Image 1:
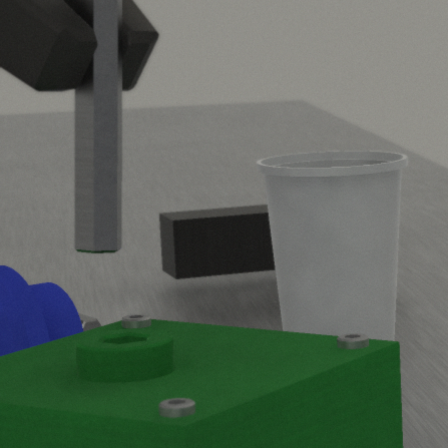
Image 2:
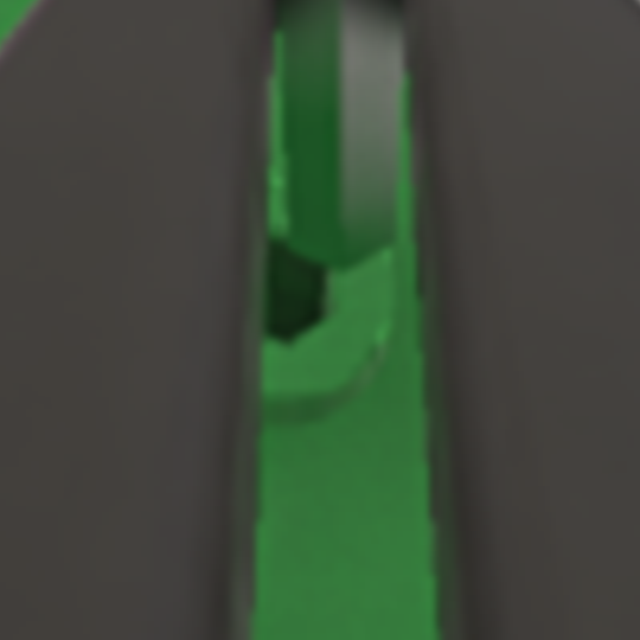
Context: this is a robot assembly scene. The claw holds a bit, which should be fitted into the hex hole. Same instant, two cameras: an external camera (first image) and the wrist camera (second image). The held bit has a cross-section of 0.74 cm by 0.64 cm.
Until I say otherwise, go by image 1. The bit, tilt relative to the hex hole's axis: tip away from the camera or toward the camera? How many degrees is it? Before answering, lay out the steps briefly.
If it were straight, the bit would be seen about 81° from end-on
It's seen about 84° from end-on
Its back end leans 84 - 81 = 3° away from the camera, so its tip points toward the camera
Answer: 3 degrees toward
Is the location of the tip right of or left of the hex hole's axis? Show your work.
Tip at [98, 251], hex hole at [124, 338]
Gap along the axis ≈ 14.0 mm
Pushed straight in, it lands at [104, 340]
Its miss has a component of 20.0 px left
Scale that way ≈ 6.6 px/mm
Offset = 20.0 / 6.6 = 3.0 mm
Answer: left
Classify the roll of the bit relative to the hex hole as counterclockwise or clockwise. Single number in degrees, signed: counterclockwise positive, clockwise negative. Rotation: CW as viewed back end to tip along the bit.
-1
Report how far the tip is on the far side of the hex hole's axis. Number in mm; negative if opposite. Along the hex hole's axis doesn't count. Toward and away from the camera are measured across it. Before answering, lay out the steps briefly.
Image 1: tip at [98, 251], hex hole at [124, 338]
Image 2: tip at [340, 219], hex hole at [282, 286]
Let g be the gap along the axis, d the offset away from image 1's camera, and s the offset to the right in image 1
s ≈ -3.0 mm
In image 1 it looks 13.5 mm out along the axis: 0.98 g + 0.2 d = 13.5
In image 2 it looks 4.3 mm out along the axis: 0.39 g - 0.72 d + 0.58 s = 4.3
Solving: g = 13.9 mm, d = -0.8 mm
Answer: -0.8
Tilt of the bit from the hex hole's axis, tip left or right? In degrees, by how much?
4 degrees left
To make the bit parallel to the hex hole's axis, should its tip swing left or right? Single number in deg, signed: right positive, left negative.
4
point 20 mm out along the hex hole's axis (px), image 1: [116, 210]
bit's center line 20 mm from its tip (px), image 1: [98, 119]
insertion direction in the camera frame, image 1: [0.03, 0.98, 0.18]
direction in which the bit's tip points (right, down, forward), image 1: [-0.02, 0.99, 0.13]
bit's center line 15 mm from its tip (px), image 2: [339, 102]
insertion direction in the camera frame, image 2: [-0.11, 0.56, 0.82]
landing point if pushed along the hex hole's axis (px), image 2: [325, 309]
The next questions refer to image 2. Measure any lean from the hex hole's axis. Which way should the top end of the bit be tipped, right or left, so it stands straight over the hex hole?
It should be tipped right.
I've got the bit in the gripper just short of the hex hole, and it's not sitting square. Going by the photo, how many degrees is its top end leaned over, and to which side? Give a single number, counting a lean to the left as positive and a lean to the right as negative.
4°
